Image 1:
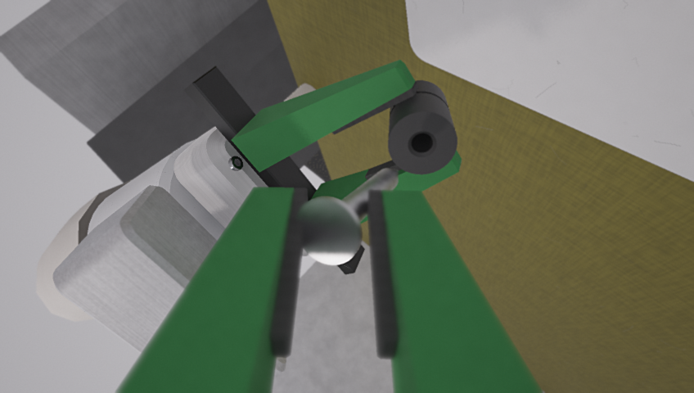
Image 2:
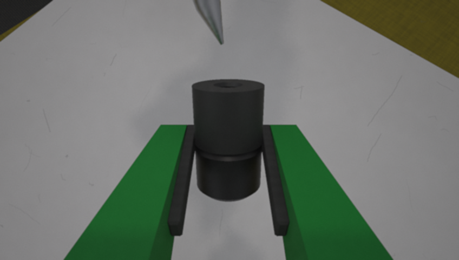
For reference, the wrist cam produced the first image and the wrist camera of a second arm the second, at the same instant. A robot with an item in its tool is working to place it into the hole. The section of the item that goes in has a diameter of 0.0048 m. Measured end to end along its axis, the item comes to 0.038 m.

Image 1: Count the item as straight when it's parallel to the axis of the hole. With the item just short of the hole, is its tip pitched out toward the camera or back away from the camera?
Back away from the camera

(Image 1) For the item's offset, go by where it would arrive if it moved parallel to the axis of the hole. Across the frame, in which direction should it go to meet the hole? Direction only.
right

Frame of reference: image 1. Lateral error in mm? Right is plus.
-6.3 mm

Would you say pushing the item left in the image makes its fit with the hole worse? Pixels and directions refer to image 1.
Yes

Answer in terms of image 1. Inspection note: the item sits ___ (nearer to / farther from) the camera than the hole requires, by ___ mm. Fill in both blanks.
Farther from, 2.0 mm

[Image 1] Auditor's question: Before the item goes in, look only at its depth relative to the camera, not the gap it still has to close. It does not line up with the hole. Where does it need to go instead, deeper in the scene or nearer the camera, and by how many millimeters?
Nearer the camera, 2.0 mm

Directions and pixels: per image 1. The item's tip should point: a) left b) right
a

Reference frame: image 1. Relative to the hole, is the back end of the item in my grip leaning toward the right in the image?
No

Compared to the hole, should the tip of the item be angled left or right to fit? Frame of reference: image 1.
Left.
